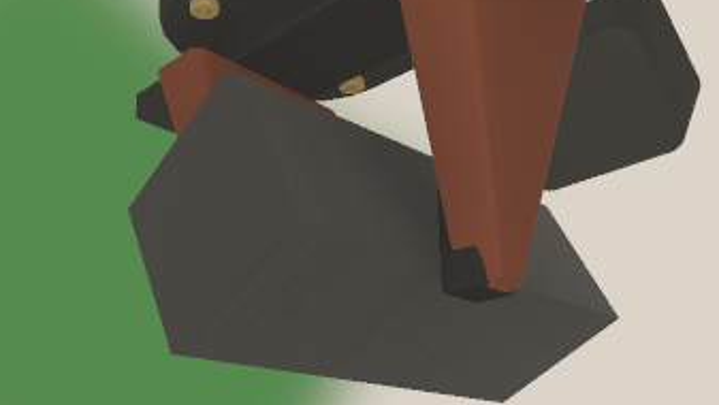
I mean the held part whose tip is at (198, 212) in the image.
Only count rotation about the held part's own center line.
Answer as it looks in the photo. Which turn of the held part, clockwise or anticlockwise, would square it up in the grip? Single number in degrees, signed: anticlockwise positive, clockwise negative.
-27
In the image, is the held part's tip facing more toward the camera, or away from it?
Toward
